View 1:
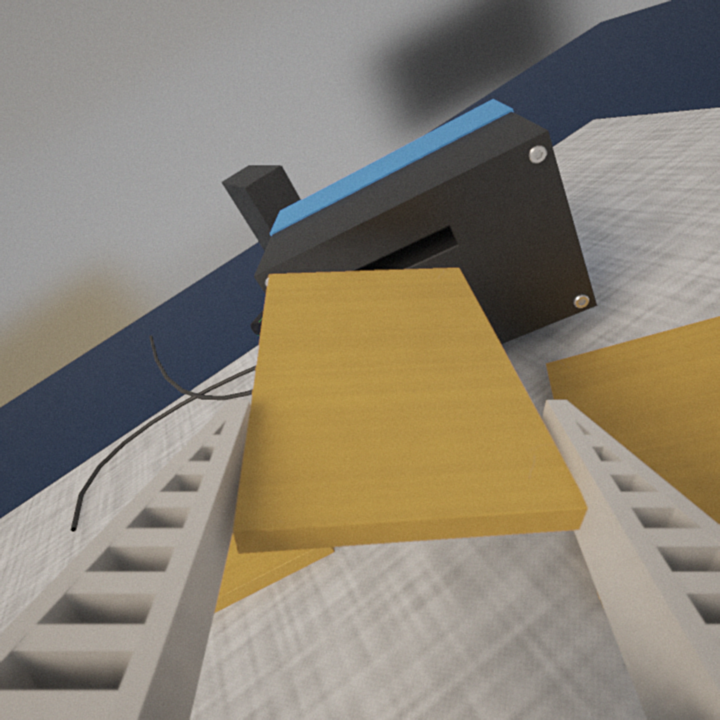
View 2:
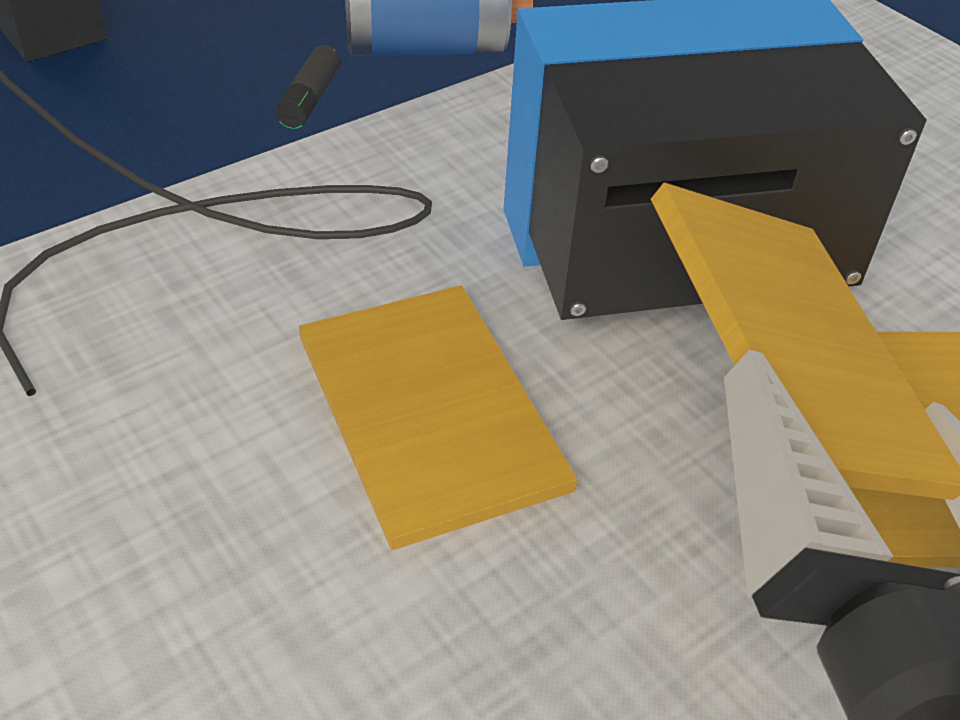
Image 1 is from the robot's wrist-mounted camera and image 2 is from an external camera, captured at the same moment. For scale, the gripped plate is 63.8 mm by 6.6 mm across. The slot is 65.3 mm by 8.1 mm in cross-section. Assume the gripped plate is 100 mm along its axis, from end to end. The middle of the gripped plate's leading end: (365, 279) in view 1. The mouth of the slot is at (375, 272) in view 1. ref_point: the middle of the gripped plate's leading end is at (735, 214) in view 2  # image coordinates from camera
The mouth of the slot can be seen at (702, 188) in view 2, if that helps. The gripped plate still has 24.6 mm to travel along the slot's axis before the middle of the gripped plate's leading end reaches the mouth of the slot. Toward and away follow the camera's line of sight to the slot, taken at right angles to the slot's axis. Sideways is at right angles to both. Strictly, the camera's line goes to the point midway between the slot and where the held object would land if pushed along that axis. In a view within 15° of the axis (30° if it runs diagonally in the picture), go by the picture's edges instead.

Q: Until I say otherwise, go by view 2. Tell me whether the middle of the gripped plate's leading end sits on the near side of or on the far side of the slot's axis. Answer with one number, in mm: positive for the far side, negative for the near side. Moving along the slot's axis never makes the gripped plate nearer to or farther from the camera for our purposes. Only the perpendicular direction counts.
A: -7.5
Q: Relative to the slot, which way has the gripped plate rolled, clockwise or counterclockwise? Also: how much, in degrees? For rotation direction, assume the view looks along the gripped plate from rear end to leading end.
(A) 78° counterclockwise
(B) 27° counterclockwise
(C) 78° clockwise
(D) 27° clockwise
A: D
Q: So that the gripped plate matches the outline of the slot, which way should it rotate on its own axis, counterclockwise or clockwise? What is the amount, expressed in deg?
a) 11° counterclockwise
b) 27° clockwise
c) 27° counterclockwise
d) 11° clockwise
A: c
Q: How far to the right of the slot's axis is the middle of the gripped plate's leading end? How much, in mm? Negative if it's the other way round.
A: 4.7
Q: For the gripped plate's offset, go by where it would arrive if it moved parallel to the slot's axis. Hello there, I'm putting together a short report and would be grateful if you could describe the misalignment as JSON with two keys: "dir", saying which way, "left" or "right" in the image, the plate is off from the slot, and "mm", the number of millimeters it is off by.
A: {"dir": "right", "mm": 4.7}
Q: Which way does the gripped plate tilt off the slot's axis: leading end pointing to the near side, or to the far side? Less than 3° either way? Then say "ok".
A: Near side
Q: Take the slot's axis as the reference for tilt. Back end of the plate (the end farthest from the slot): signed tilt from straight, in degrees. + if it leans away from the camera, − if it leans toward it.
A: 6°
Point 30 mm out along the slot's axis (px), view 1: (377, 307)
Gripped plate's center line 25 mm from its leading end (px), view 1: (372, 317)
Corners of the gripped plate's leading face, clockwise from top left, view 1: (268, 274), (458, 267), (456, 285), (270, 291)
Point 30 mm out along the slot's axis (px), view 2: (736, 247)
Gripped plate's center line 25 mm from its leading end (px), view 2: (768, 272)
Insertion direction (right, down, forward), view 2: [-0.21, -0.72, 0.67]
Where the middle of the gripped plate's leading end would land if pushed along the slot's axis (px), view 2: (707, 166)
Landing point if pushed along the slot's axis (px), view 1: (364, 253)
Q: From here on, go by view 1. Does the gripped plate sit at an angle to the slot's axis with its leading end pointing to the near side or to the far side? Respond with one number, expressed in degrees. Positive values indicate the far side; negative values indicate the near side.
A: -3
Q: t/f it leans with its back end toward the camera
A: false
